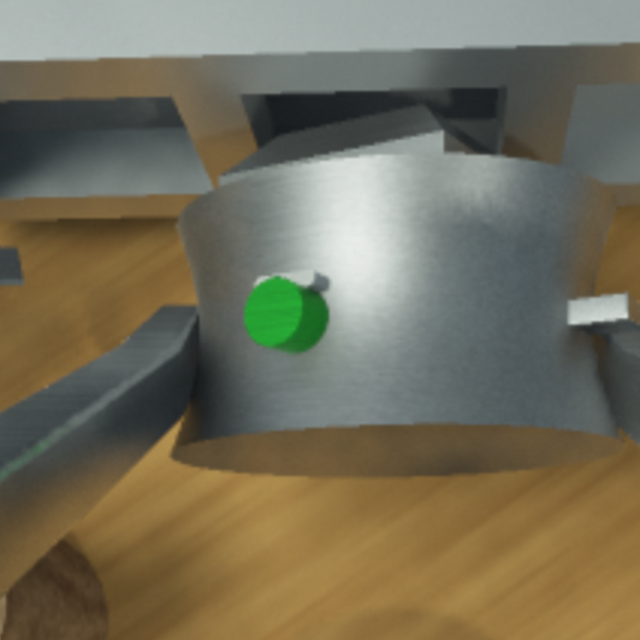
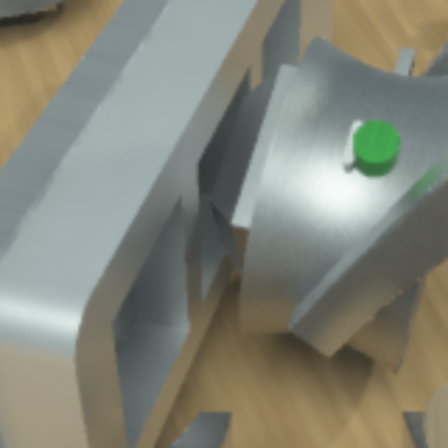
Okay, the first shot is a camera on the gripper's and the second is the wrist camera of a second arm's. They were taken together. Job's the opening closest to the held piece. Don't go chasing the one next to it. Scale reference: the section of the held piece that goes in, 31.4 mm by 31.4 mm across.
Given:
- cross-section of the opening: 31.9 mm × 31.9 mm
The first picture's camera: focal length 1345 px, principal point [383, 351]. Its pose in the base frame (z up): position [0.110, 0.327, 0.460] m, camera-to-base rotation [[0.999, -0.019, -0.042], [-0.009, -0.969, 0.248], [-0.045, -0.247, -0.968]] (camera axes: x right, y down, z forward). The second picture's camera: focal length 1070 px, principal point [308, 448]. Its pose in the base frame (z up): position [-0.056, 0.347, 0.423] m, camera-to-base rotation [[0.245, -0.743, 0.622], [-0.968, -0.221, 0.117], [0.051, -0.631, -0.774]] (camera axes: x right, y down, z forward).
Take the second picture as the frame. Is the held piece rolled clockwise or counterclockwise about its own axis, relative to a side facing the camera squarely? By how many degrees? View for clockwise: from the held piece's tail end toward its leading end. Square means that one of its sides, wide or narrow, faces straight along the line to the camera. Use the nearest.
24° clockwise

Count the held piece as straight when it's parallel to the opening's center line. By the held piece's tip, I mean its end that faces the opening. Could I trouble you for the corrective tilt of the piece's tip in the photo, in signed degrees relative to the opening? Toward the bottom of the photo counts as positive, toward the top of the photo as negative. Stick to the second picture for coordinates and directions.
+2°

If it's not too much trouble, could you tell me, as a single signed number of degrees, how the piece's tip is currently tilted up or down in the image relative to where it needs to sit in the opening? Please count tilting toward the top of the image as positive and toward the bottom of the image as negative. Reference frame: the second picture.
+2°

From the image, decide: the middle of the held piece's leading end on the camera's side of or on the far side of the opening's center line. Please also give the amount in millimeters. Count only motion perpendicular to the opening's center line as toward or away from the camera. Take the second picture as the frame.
0.5 mm to the far side

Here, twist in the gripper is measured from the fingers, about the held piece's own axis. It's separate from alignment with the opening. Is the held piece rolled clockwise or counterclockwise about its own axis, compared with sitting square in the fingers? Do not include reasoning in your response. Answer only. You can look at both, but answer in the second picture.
Counterclockwise

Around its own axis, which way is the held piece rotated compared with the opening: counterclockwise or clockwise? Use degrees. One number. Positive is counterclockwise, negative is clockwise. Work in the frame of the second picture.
27

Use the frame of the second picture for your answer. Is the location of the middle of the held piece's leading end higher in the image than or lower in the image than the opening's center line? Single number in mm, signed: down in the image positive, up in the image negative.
-1.9

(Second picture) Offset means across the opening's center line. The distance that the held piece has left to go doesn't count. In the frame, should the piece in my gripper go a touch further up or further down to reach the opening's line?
down

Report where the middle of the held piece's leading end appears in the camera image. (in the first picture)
[391, 145]

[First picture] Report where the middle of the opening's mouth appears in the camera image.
[379, 144]

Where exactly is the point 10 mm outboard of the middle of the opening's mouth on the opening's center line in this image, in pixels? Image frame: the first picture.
[380, 216]

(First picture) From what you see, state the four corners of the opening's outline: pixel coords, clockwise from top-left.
[239, 94], [507, 86], [497, 186], [272, 191]

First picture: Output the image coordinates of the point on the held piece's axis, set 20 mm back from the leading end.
[391, 296]

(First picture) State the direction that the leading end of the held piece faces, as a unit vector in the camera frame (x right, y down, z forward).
[0.00, -0.98, 0.20]

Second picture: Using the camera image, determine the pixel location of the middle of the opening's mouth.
[225, 185]

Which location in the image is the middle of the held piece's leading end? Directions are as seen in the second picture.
[232, 175]

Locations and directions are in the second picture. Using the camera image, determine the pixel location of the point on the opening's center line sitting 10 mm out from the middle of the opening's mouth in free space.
[276, 195]

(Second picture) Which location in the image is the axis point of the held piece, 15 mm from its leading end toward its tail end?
[308, 194]

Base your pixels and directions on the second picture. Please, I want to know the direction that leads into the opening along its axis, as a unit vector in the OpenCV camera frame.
[-0.97, -0.22, 0.12]

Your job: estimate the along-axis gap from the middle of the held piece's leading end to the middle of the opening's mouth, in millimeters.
0.8

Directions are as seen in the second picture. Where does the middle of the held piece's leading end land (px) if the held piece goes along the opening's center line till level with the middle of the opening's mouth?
[228, 174]

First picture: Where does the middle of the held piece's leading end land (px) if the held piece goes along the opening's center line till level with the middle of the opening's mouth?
[391, 140]

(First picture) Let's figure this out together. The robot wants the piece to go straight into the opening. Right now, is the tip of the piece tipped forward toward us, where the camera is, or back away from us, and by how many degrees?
Forward toward us, 3 degrees.

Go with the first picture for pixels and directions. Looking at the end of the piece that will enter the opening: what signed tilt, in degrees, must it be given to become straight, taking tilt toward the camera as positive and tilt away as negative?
-3°
